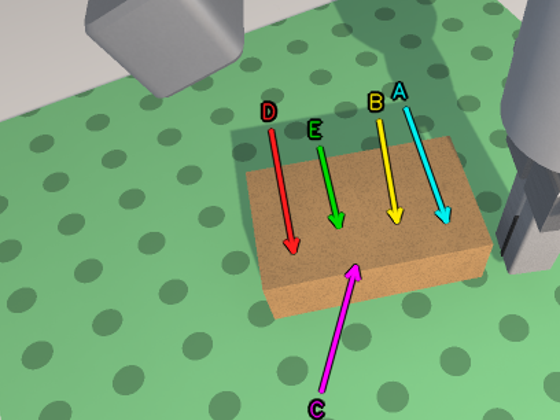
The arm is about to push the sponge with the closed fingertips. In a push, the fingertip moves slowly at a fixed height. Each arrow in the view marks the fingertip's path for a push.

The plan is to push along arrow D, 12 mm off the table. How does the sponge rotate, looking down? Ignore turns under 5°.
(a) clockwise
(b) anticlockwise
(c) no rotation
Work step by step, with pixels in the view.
The push goes from [271, 130] to [293, 251].
In the view, it goes mostly down.
The center of mass is at [364, 224].
The push's line passes left of the center of mass.
Pushing down, left of the center of mass, turns it counterclockwise.
Answer: b
